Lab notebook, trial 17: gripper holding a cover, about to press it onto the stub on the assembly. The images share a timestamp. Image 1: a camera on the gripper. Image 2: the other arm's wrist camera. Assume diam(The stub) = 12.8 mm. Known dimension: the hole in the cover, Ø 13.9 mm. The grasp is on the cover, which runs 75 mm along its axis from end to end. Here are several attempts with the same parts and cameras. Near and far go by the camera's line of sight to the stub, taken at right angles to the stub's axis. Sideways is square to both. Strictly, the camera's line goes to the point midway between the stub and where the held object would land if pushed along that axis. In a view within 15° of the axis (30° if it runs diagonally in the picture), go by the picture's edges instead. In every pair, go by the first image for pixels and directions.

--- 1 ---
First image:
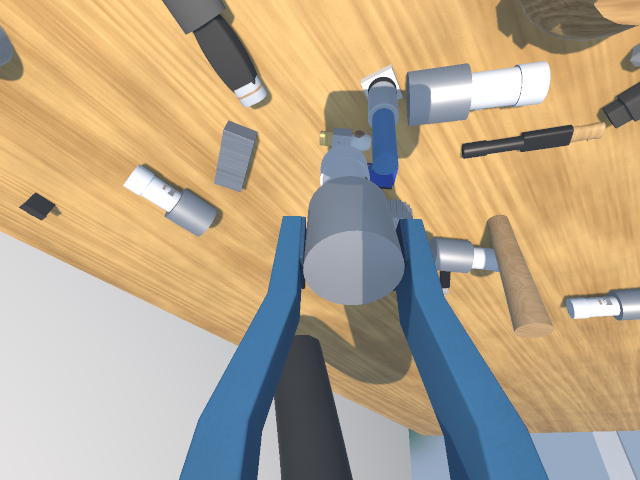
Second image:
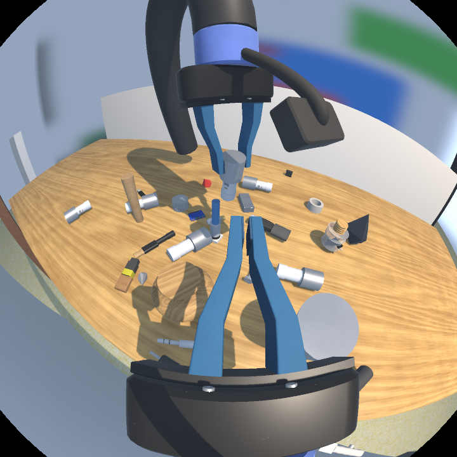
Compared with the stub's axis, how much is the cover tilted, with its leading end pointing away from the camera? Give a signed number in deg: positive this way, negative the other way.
12
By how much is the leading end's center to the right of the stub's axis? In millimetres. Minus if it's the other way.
-20.4

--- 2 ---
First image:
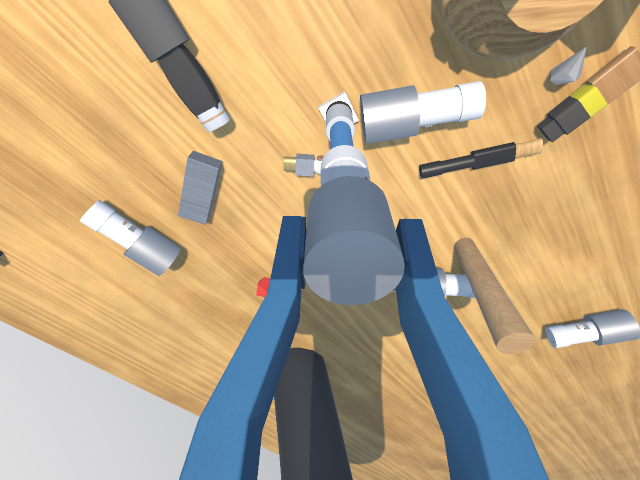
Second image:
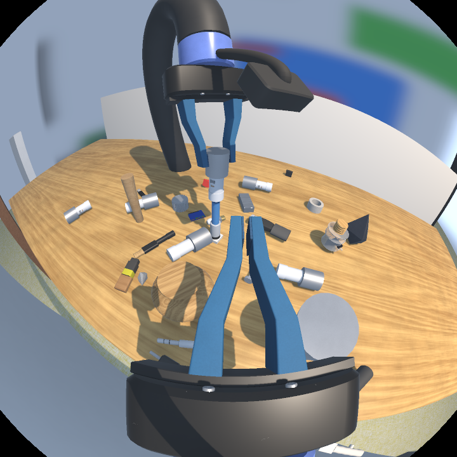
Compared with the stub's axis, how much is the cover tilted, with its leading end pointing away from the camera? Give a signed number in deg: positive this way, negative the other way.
0
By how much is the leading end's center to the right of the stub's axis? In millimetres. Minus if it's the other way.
0.0

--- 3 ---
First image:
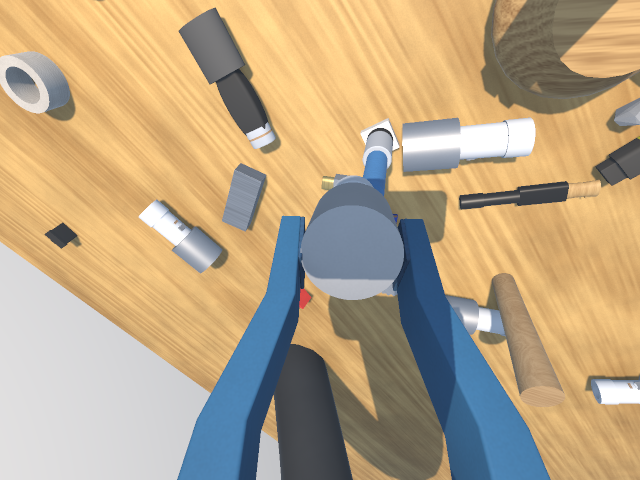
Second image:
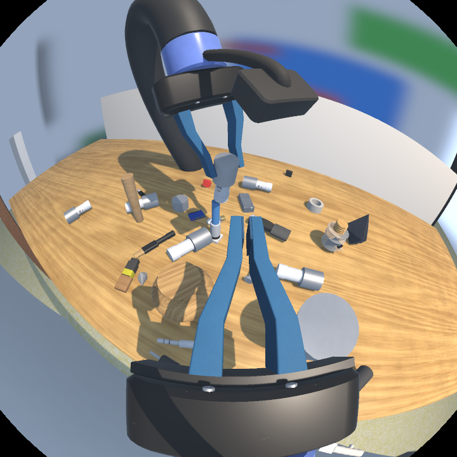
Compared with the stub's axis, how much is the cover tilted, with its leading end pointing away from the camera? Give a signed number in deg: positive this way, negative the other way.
17
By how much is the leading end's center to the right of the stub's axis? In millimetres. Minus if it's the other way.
-9.0

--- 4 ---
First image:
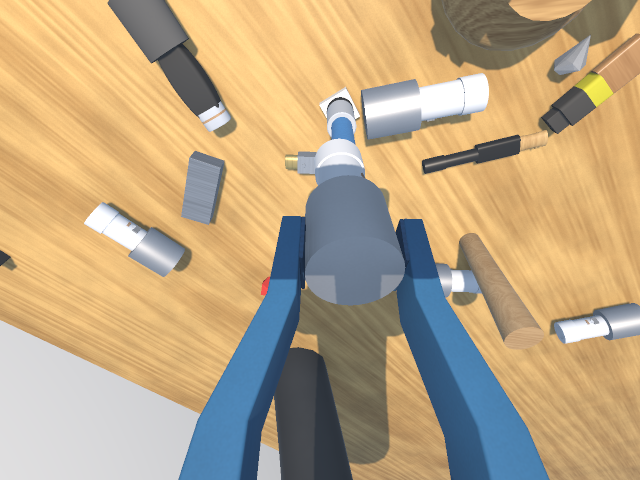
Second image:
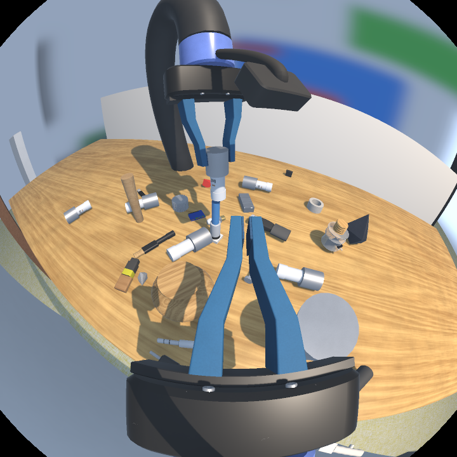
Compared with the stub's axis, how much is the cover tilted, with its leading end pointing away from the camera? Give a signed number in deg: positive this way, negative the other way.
-4
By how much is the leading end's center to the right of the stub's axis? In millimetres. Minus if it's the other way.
-3.5

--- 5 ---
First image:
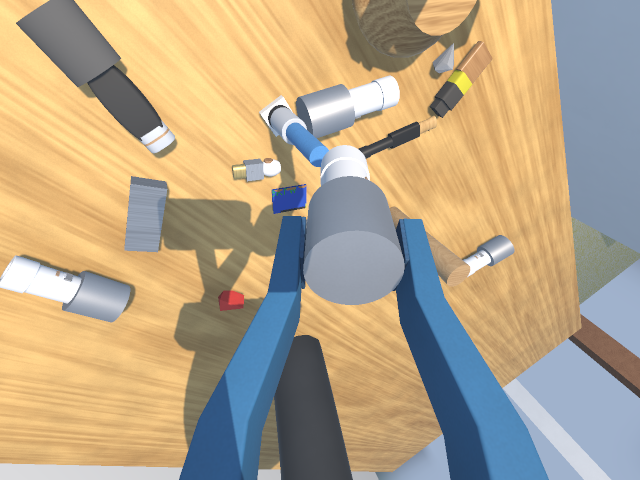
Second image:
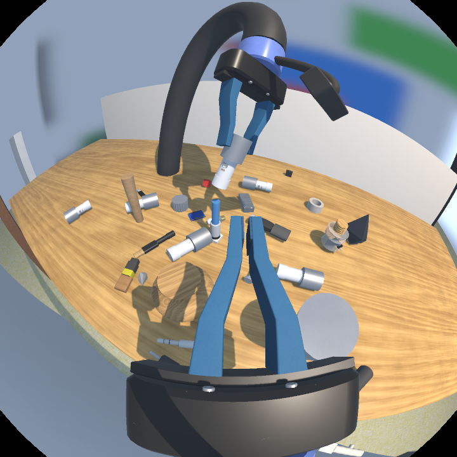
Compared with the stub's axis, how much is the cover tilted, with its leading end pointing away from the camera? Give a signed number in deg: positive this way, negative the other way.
17
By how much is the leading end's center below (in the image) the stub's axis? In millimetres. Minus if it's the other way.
-4.6

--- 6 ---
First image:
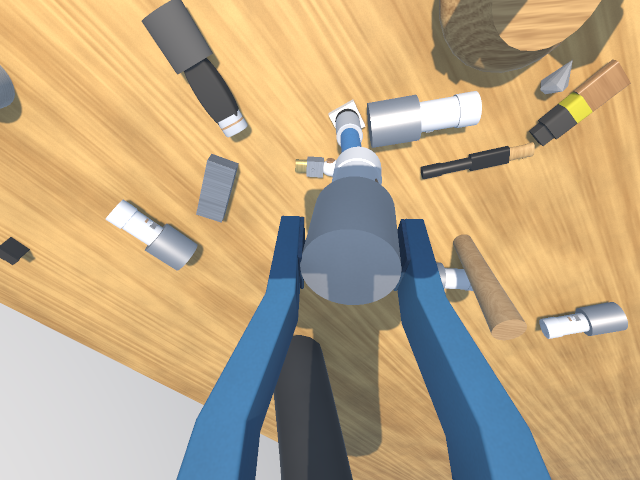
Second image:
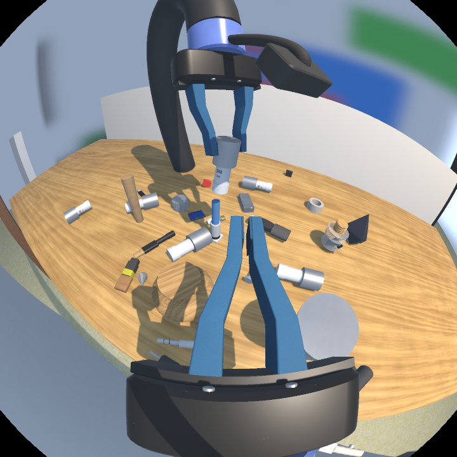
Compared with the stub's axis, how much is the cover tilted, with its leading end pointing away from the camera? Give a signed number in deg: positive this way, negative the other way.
2
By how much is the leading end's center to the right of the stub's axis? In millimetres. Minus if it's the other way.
1.6
